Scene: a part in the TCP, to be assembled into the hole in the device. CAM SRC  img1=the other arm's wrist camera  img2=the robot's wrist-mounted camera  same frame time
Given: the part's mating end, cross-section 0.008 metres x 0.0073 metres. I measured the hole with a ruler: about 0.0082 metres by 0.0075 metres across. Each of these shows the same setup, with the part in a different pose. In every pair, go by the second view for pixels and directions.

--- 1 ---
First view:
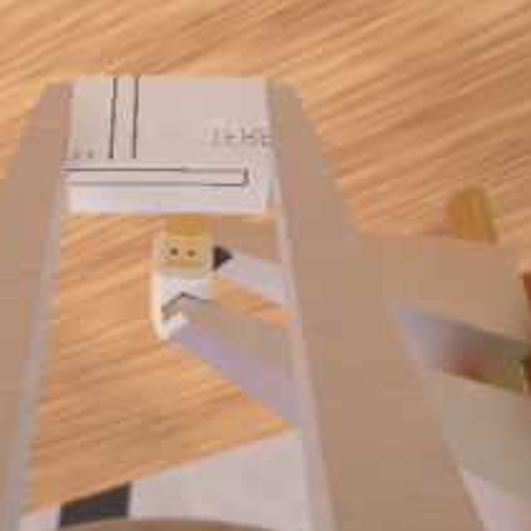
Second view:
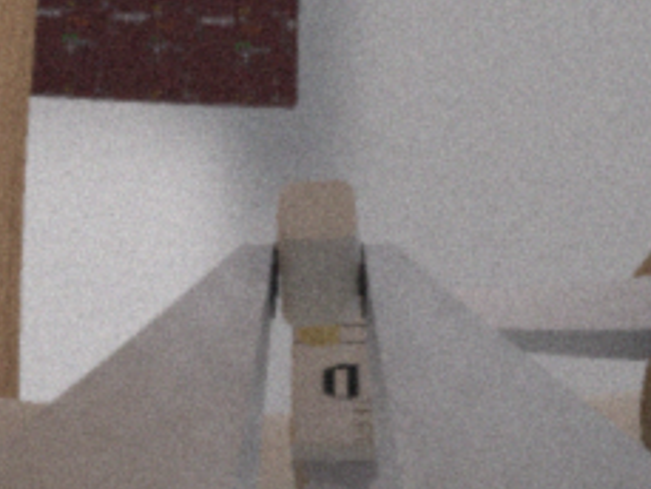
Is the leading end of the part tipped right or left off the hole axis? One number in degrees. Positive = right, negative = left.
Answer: 0

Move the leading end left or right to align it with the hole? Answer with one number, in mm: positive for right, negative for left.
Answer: 4.7

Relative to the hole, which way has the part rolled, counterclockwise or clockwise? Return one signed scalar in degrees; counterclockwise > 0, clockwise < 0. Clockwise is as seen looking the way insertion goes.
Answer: 4

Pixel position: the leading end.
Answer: [318, 328]

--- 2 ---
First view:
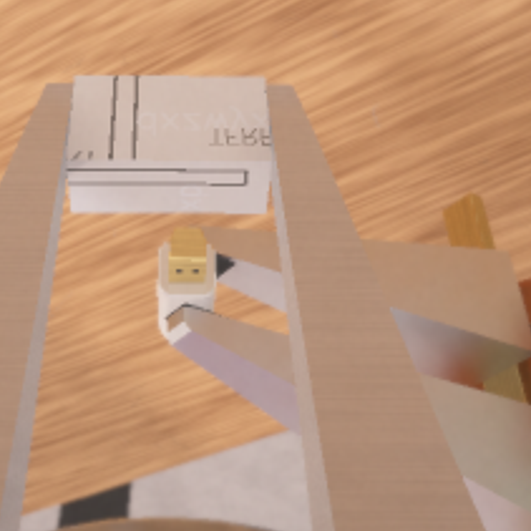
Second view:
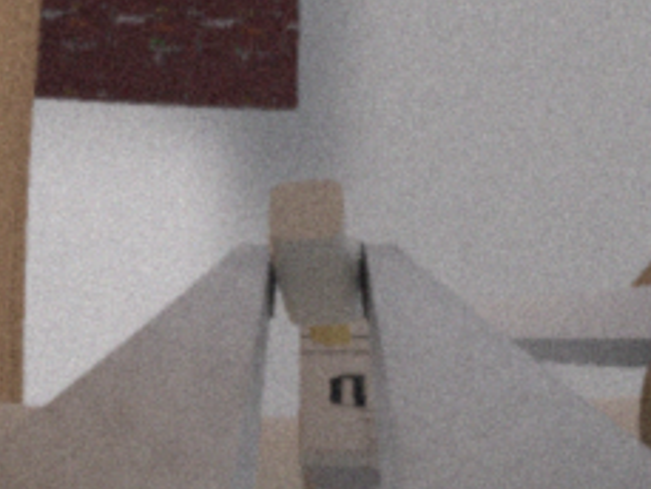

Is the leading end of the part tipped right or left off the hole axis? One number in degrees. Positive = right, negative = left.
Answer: 7

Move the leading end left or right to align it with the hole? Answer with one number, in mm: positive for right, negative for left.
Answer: 3.7

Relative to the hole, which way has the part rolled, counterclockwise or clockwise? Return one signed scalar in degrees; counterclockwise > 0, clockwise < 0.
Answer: 0

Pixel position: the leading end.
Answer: [331, 328]

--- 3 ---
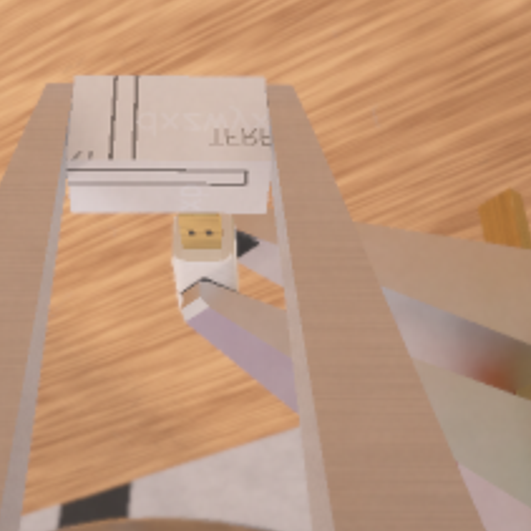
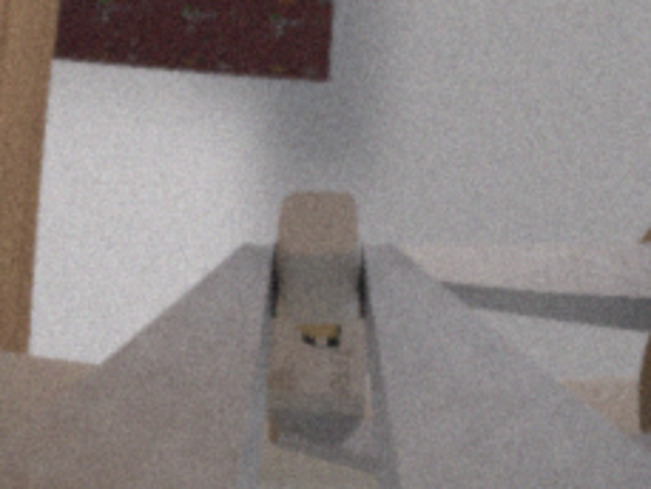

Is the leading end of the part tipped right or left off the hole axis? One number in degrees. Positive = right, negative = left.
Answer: -1

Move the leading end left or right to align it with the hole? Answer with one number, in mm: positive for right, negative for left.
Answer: 0.9

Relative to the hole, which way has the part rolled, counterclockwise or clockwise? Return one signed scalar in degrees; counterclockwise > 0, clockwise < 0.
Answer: 3

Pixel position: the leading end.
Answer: [316, 318]

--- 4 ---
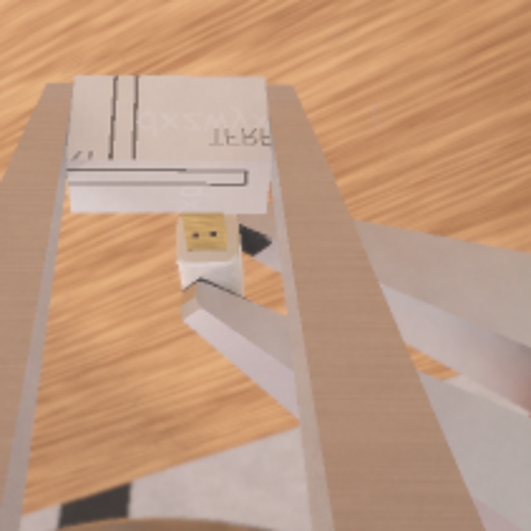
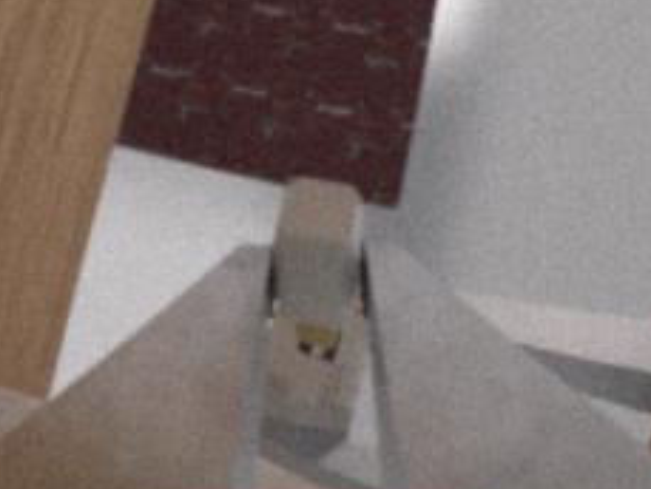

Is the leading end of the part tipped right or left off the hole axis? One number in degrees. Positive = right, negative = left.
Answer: 2

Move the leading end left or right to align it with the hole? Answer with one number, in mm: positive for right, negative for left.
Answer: 0.4

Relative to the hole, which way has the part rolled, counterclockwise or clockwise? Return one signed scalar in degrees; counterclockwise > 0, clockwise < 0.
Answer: 1

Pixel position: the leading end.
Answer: [318, 328]

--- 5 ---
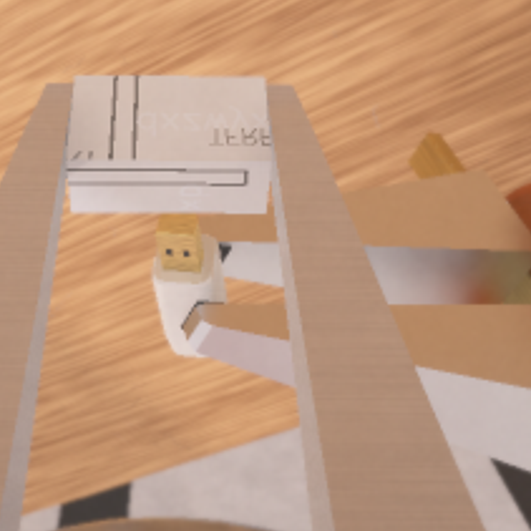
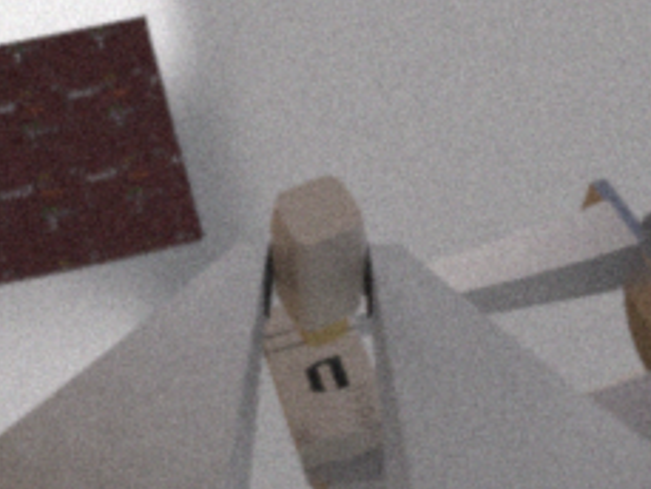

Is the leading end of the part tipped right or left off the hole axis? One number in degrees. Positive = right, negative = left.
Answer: -6

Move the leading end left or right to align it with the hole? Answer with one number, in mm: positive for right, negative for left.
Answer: -0.5

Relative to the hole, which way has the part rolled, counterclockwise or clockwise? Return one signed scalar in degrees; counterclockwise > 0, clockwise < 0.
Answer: 10

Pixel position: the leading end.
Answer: [318, 328]
